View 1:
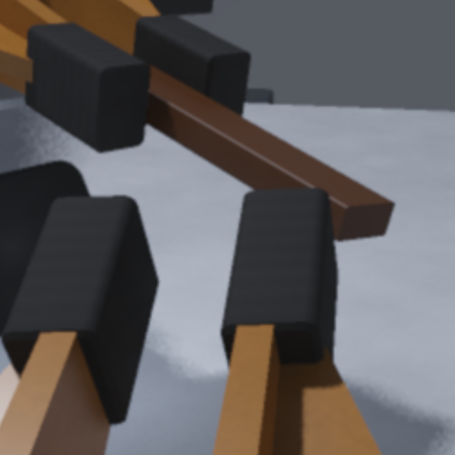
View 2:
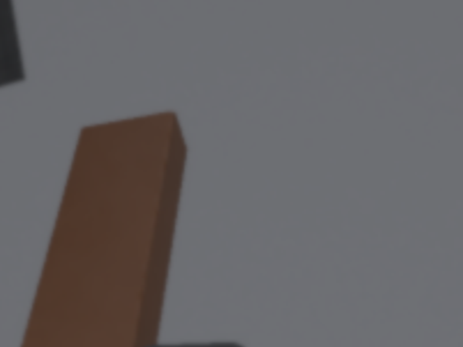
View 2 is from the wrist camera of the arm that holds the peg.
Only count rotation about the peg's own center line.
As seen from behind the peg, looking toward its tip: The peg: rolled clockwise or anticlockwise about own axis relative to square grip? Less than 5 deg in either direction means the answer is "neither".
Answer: Anticlockwise
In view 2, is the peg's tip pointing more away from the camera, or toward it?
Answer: Away
